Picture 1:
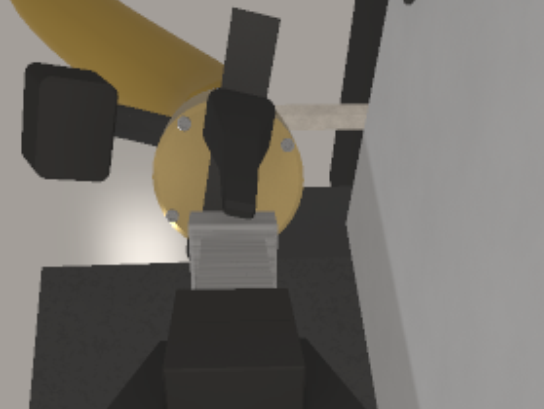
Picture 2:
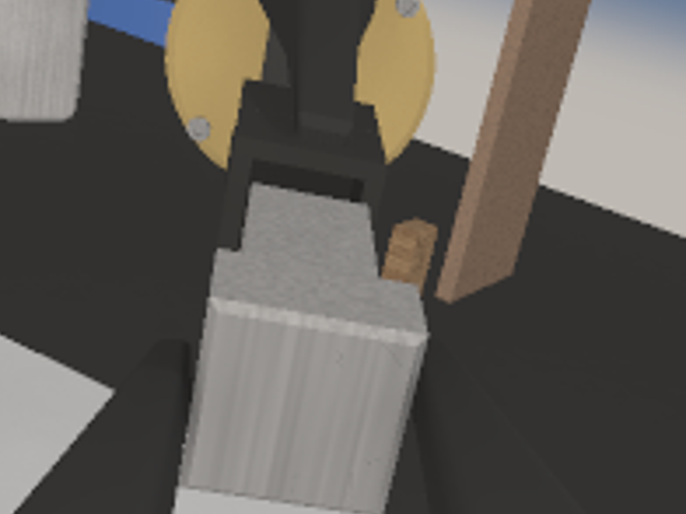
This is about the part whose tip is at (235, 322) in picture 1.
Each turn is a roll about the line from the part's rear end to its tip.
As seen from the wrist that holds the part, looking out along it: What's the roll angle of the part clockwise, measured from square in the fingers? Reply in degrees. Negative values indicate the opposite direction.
11
